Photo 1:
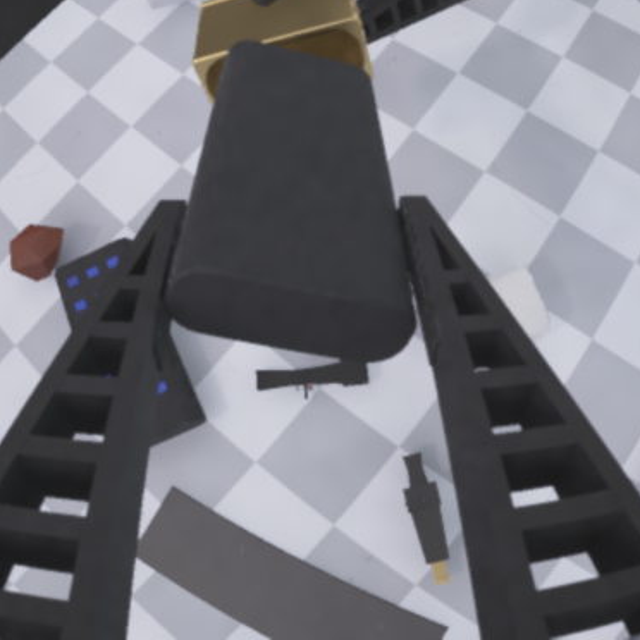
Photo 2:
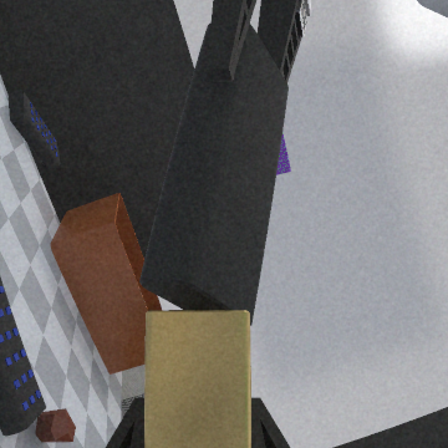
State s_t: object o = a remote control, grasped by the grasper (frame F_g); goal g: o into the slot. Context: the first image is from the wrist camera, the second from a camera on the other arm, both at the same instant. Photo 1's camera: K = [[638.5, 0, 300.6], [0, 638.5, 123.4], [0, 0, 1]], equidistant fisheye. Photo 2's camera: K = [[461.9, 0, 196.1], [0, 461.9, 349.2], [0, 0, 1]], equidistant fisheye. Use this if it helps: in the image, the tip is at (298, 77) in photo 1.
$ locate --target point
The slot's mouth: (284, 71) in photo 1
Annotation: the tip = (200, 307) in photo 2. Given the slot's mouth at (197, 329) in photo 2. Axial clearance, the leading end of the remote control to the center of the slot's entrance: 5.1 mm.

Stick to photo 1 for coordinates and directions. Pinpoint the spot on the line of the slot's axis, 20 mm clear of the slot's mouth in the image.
(287, 118)
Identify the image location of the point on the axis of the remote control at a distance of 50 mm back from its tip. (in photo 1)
(295, 185)
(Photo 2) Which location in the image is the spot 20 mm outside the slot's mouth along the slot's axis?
(197, 258)
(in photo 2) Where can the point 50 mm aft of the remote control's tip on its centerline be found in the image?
(232, 146)
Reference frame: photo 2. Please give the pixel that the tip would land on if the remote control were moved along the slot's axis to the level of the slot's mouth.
(200, 327)
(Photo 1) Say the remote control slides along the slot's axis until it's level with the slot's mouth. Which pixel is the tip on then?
(297, 66)
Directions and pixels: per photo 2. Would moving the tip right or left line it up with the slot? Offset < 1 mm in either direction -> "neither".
neither
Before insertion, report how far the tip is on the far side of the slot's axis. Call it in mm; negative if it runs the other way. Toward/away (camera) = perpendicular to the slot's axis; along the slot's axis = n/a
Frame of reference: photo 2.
-3.9
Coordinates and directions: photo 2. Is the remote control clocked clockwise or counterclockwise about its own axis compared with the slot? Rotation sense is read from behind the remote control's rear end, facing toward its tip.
Clockwise
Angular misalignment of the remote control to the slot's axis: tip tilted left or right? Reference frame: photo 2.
Left
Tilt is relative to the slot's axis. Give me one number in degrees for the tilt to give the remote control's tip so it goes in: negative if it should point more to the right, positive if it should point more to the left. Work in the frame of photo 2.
-11°
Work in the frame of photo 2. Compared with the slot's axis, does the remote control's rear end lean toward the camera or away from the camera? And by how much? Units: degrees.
0°
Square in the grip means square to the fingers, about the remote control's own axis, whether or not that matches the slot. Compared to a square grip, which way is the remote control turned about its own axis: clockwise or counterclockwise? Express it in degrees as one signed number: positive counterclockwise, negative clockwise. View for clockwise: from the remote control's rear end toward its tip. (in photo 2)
-15
